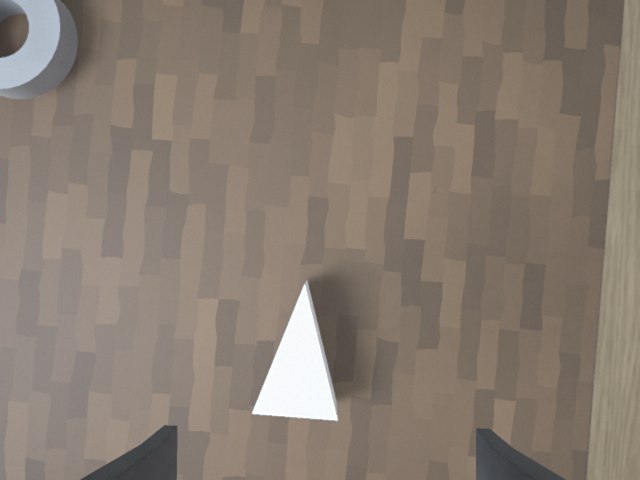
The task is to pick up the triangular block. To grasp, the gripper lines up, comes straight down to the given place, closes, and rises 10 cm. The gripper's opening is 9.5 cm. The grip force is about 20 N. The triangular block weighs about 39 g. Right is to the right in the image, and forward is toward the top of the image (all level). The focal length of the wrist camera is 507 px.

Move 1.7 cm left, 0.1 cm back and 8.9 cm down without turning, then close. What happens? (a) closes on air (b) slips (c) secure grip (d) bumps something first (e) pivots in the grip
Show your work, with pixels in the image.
Open fingertips: (197, 379) and (388, 381)
Their height above the table: 3.3 cm
Way in: clear.
Between the pads: nothing. They close 0.3 cm short of it.
Answer: a

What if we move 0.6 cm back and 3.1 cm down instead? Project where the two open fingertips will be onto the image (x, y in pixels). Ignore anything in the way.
(200, 435) and (452, 438)

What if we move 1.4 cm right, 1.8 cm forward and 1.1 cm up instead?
(212, 406) and (535, 409)

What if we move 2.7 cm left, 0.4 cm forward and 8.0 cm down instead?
(171, 373) and (370, 375)

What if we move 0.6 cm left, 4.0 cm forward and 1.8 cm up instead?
(136, 336) and (471, 338)

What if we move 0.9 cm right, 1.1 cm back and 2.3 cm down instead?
(219, 458) and (481, 461)

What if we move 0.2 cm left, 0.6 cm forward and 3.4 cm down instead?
(196, 399) and (443, 402)
